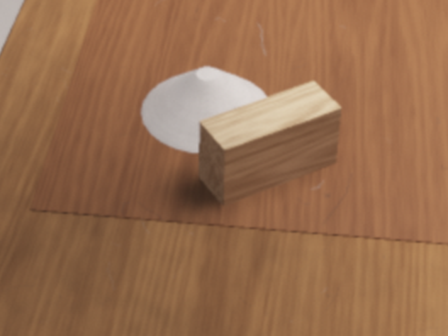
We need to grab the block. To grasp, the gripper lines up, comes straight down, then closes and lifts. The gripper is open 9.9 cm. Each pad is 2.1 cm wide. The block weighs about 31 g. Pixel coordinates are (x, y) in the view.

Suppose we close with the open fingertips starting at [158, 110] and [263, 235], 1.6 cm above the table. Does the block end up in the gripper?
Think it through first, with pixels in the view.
Way in: clear.
The fingers overlap it by 1.8 cm from their tips.
Width at the pads: 2.3 cm
Once gripped, the pads press on it head-on.
Weight: about 31 g
Center of mass: [269, 142], 3.0 cm horizontally from the middle of where it's gripped
The pads can hold that.
Answer: Yes
